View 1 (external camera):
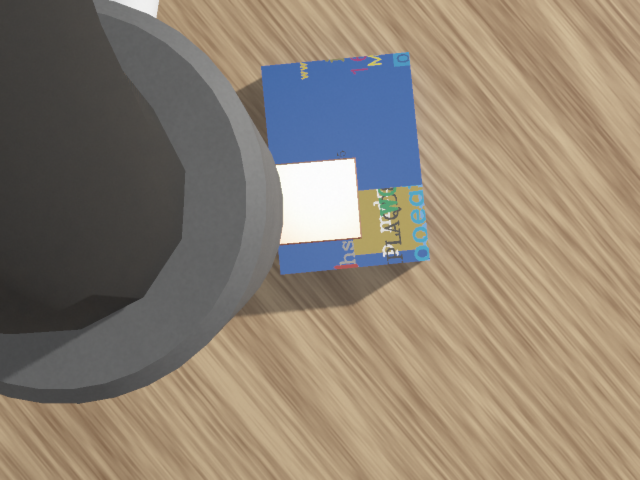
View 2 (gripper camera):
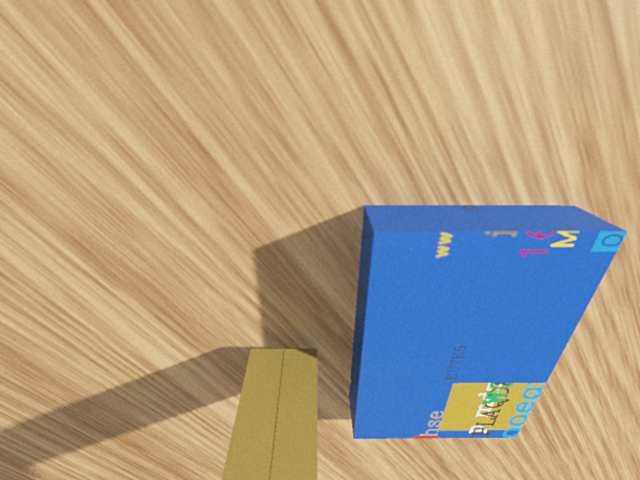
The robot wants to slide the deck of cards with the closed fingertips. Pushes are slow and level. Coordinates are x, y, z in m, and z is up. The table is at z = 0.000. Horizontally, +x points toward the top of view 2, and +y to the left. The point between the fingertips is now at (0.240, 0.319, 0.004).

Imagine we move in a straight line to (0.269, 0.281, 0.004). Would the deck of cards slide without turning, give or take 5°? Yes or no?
No
